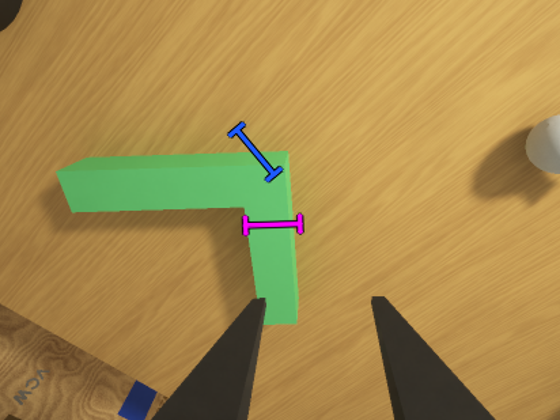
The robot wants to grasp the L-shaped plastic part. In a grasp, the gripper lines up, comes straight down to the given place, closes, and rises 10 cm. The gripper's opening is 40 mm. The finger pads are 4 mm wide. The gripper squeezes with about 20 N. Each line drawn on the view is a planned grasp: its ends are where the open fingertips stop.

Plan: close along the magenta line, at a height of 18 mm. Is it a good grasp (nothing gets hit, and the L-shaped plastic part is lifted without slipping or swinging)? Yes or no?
Yes
